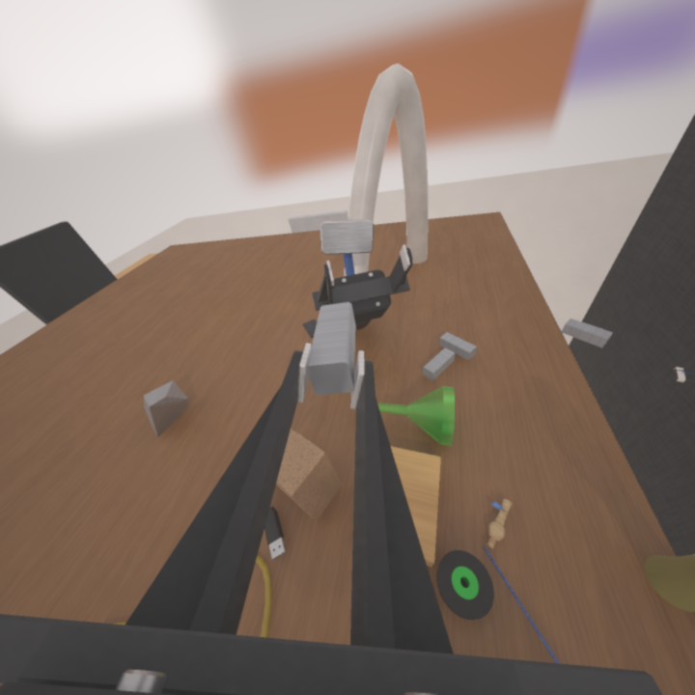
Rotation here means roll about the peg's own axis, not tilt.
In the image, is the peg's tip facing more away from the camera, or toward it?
away
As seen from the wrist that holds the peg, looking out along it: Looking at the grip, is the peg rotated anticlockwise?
yes
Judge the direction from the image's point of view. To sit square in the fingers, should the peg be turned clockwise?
yes
